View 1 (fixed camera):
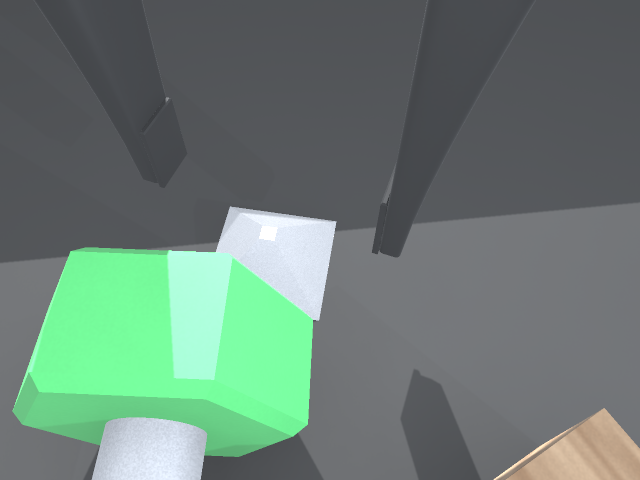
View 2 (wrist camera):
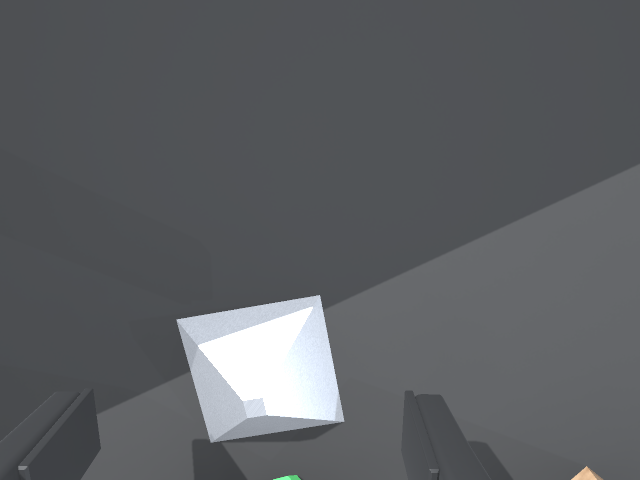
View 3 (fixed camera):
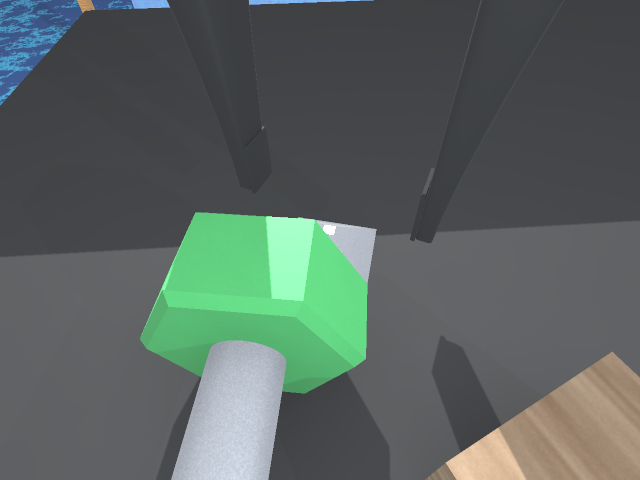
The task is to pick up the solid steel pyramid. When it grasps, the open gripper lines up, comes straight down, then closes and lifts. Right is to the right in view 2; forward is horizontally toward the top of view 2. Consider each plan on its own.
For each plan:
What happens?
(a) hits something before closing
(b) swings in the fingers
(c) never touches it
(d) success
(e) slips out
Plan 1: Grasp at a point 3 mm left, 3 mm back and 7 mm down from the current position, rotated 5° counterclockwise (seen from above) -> c
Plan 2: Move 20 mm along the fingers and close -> e
